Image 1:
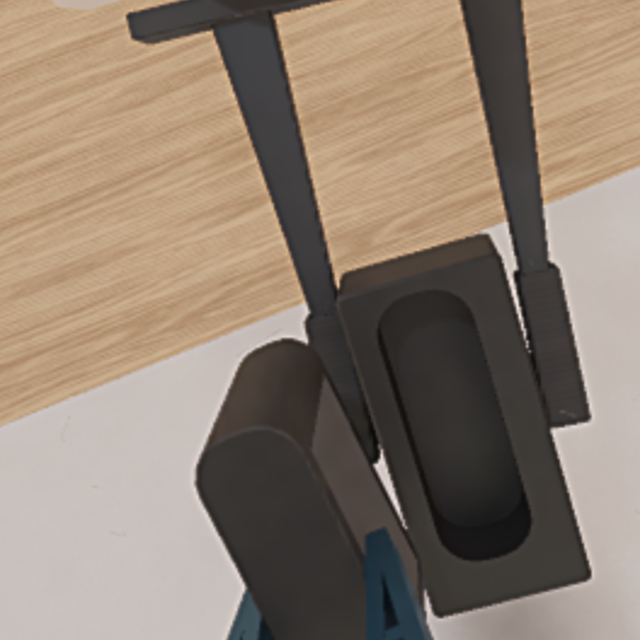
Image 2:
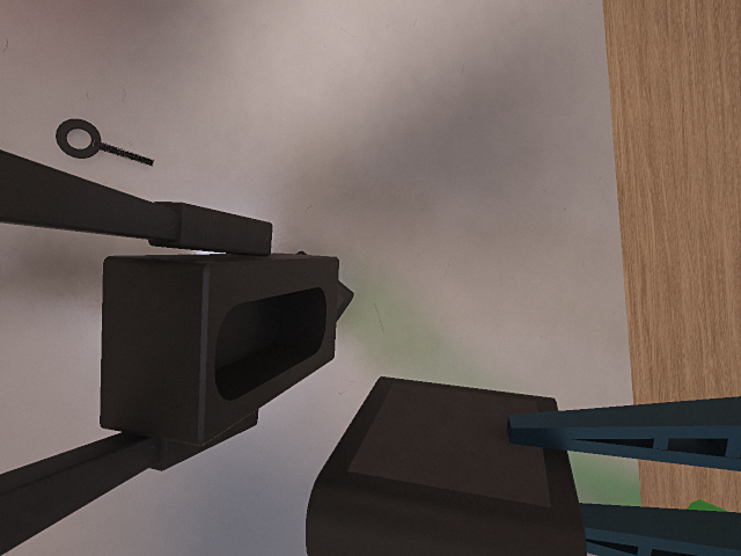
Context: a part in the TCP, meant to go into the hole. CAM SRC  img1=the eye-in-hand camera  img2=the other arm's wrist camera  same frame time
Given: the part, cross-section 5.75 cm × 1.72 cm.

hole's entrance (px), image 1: (455, 428)
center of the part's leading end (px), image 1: (330, 476)
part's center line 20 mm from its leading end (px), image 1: (325, 522)
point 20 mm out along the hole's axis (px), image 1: (462, 466)
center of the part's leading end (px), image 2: (353, 449)
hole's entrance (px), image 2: (284, 333)
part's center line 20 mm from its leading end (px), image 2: (438, 463)
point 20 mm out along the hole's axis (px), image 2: (358, 341)
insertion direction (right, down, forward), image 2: [-0.97, -0.07, 0.24]
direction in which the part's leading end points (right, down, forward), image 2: [-0.97, -0.07, 0.24]
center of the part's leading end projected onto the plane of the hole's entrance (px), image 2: (269, 435)
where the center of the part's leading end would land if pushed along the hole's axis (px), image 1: (335, 434)
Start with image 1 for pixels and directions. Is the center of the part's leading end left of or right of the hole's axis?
left
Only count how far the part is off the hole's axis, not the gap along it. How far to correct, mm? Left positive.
-25.1 mm
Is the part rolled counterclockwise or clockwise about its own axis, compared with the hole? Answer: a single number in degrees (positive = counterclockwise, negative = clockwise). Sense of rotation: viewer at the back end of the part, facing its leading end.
8
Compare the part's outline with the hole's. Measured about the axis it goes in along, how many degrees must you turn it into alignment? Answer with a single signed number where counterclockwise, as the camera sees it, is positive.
-8 degrees
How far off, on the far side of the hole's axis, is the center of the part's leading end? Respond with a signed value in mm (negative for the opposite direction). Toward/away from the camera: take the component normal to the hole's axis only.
0.8
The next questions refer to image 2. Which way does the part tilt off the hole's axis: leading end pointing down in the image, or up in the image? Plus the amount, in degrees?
0°
